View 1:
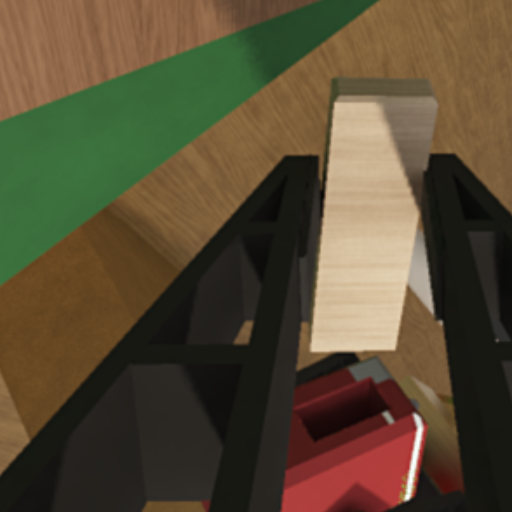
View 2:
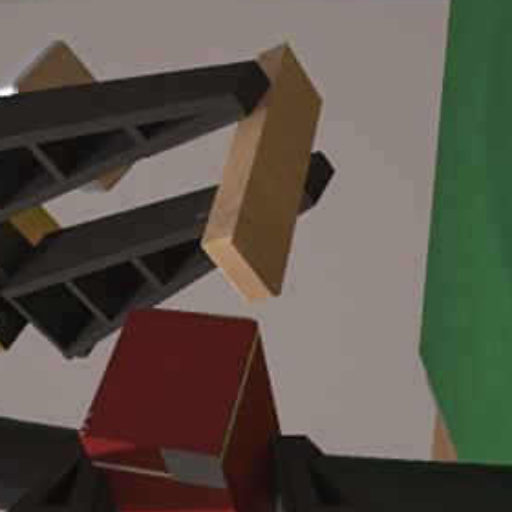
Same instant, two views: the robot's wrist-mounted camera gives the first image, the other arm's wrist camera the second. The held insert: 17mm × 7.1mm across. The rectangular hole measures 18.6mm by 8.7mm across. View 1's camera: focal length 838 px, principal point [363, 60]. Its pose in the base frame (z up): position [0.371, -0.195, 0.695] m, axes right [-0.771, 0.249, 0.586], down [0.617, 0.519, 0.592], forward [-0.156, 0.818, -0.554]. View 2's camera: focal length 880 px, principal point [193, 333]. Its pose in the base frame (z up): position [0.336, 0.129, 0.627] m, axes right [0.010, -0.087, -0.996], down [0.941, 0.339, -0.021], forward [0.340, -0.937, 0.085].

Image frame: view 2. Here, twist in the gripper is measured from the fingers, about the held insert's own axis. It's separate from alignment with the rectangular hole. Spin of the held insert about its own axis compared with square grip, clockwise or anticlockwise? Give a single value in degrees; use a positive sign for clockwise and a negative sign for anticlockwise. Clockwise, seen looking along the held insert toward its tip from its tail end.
-6
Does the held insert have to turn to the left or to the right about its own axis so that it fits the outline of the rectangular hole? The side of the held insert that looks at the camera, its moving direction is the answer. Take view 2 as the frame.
Right
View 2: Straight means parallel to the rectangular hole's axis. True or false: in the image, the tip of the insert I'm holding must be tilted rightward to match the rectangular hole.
False
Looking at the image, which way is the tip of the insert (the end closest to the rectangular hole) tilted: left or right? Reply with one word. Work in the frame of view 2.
right
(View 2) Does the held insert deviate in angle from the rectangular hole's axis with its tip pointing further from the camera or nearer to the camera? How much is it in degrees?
Nearer, 3°
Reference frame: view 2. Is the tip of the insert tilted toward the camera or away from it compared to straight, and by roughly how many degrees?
Toward the camera, 3°
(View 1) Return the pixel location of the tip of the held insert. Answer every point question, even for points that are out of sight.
[350, 339]
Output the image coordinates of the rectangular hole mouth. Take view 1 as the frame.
[343, 408]
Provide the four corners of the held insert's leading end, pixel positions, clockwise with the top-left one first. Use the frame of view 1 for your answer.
[312, 329], [386, 327], [389, 349], [314, 351]
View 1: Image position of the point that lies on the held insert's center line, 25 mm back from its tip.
[362, 249]
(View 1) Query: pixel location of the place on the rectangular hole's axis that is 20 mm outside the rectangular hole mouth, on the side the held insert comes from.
[351, 340]
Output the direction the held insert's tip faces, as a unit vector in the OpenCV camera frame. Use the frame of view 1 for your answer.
[-0.10, 0.85, 0.52]
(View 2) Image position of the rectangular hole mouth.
[210, 360]
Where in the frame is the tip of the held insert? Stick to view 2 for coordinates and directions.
[240, 273]
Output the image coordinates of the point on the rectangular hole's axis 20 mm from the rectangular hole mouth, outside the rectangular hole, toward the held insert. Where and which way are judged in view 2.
[238, 274]
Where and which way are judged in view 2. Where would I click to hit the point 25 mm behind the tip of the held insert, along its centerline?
[263, 183]
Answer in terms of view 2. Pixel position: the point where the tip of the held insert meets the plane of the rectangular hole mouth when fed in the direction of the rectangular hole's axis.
[212, 360]
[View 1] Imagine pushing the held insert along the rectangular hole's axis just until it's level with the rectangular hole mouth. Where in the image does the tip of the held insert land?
[342, 407]
